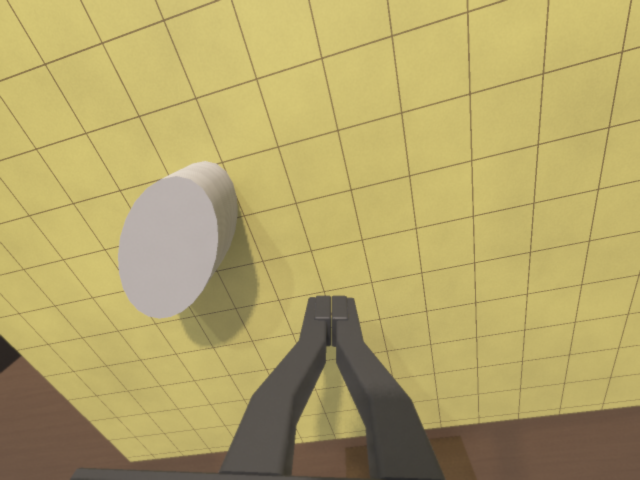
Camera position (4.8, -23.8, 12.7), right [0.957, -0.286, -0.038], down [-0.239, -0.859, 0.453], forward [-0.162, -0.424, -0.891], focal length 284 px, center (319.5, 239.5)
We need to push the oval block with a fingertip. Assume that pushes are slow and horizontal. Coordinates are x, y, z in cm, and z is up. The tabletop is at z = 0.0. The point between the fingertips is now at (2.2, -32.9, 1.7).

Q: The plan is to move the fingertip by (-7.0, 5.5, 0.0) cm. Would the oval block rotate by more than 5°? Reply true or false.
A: true

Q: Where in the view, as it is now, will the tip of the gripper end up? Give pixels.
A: (150, 248)
